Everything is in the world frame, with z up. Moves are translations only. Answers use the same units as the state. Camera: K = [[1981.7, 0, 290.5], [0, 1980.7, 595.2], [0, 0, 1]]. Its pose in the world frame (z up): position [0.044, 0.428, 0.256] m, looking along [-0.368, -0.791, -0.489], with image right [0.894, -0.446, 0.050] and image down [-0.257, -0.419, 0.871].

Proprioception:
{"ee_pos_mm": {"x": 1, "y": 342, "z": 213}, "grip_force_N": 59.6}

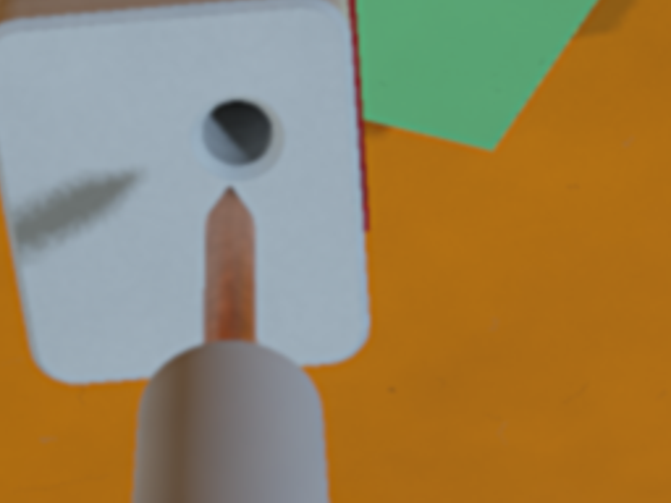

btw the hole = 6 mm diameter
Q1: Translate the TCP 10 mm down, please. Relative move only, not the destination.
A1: {"x": 0, "y": 0, "z": -10}

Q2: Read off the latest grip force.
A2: 59.6 N
